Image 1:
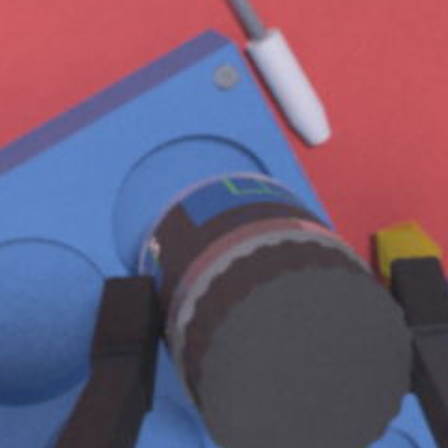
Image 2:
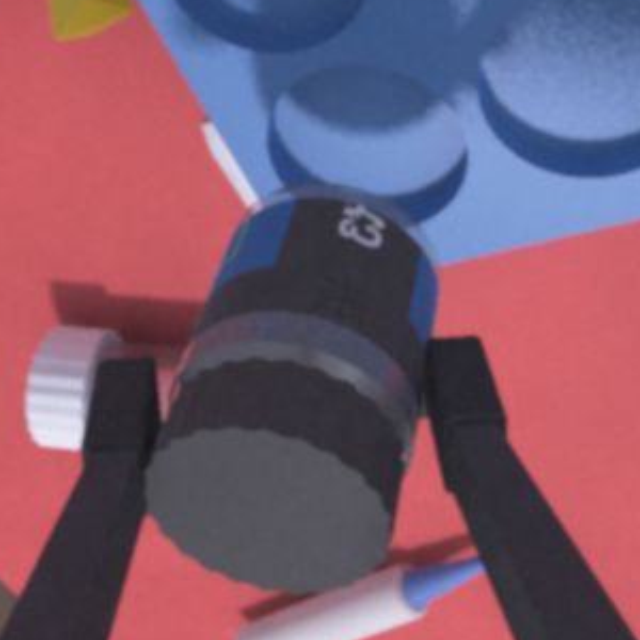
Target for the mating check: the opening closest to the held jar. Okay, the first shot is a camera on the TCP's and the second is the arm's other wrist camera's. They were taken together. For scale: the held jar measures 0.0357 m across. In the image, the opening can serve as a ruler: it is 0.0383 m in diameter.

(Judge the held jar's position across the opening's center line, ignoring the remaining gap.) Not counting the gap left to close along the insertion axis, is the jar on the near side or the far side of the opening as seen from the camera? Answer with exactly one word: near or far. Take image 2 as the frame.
far
